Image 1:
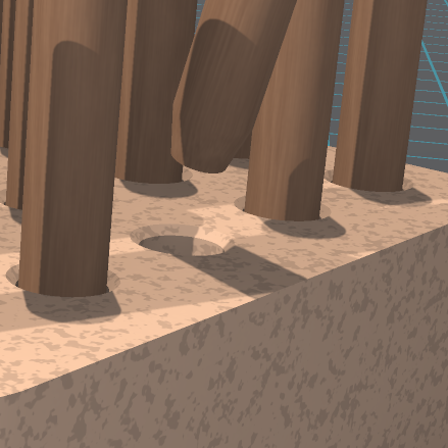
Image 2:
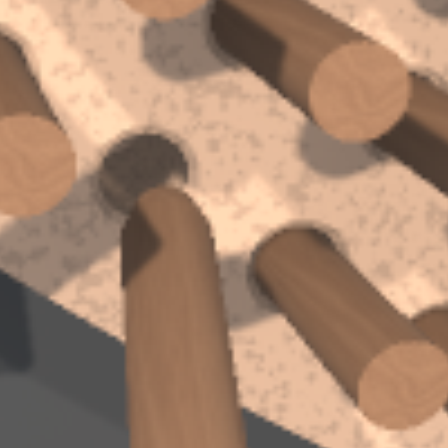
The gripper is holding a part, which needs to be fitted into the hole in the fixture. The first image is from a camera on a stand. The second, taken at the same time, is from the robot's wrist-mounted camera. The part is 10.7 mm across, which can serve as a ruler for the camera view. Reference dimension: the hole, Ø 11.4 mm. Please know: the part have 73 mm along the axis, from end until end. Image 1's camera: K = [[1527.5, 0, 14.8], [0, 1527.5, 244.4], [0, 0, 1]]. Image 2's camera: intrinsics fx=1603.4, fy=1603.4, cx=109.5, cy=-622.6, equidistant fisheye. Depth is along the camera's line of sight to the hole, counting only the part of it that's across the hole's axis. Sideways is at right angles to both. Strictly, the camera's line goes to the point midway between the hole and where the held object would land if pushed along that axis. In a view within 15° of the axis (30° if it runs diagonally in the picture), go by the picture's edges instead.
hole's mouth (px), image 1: [182, 239]
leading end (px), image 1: [198, 160]
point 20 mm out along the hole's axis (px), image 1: [195, 91]
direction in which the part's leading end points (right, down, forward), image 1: [-0.24, 0.86, 0.45]
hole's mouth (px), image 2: [145, 178]
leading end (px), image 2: [164, 212]
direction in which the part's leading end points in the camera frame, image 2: [-0.02, 0.00, 1.00]
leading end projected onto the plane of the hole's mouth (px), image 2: [146, 187]
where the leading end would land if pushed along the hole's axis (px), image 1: [191, 239]
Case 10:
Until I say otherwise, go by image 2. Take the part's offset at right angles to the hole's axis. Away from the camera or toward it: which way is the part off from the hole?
away
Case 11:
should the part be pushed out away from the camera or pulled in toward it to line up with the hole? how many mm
pulled in toward the camera, 1.1 mm
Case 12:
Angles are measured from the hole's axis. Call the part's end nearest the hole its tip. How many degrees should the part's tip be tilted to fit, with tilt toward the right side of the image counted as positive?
-13°
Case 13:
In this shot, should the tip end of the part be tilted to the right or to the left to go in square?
It should be tilted to the left.
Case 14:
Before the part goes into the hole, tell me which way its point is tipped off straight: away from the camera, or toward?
Toward
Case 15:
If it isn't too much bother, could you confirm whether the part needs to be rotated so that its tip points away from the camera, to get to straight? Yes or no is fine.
Yes
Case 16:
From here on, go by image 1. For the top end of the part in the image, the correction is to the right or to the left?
left
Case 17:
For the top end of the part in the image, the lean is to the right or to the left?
right
